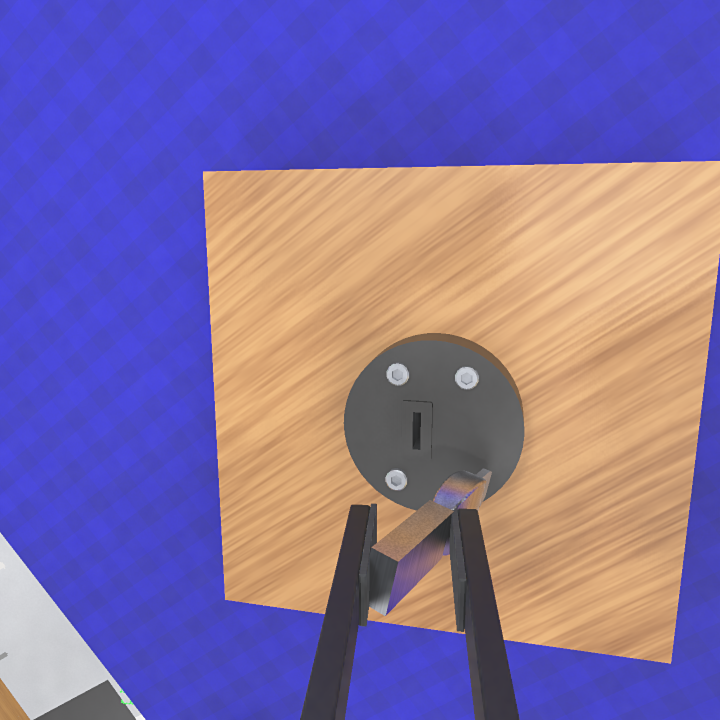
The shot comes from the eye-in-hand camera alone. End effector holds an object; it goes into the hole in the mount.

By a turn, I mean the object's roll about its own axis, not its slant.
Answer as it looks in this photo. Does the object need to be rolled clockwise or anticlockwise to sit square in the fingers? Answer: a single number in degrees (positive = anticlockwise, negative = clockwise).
12
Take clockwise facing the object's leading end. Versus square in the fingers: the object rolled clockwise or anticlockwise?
anticlockwise
